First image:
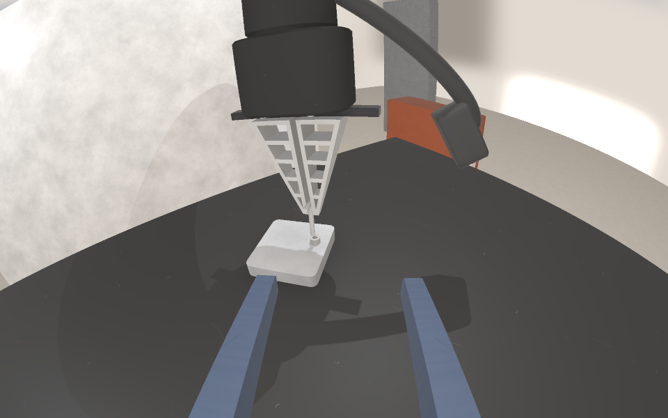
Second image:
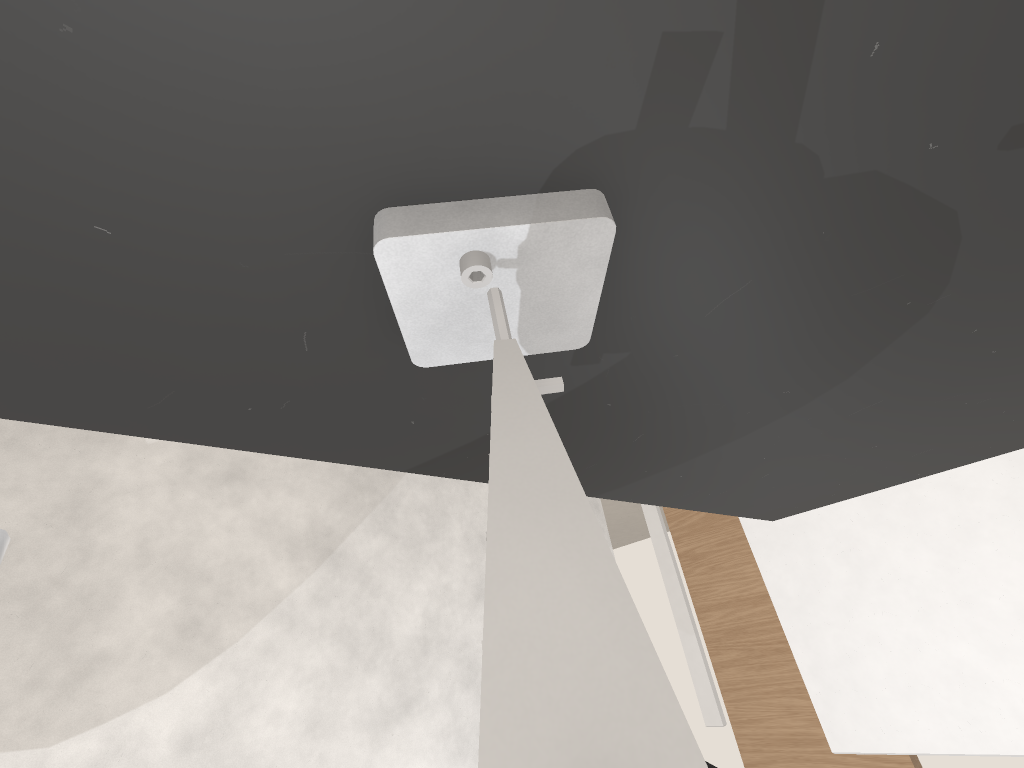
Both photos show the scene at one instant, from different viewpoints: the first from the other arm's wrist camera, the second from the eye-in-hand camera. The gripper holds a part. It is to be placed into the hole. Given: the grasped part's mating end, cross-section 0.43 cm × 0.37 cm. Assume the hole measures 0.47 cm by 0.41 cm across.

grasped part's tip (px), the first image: [312, 234]
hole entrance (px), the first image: [314, 237]
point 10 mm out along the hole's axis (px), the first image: [313, 228]
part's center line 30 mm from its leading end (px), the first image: [310, 207]
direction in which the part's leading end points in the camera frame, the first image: [0.01, 0.82, 0.58]
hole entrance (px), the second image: [477, 277]
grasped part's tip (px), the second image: [494, 291]
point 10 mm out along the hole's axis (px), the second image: [480, 302]
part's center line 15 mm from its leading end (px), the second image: [502, 330]
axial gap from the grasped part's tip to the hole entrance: 6.3 mm
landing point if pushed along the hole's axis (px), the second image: [491, 276]
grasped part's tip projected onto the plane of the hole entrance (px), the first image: [313, 240]
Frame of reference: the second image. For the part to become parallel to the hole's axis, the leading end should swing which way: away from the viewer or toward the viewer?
toward
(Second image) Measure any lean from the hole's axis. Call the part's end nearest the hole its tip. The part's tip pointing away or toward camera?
away
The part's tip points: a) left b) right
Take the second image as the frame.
a
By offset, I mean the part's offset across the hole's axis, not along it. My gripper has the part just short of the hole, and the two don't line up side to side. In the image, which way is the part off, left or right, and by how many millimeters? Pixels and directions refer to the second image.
Right, 4.3 mm
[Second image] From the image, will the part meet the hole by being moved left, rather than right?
Yes
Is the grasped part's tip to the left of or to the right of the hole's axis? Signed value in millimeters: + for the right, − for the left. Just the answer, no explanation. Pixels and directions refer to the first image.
-1.7
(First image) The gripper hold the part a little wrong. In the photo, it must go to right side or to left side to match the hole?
Right side
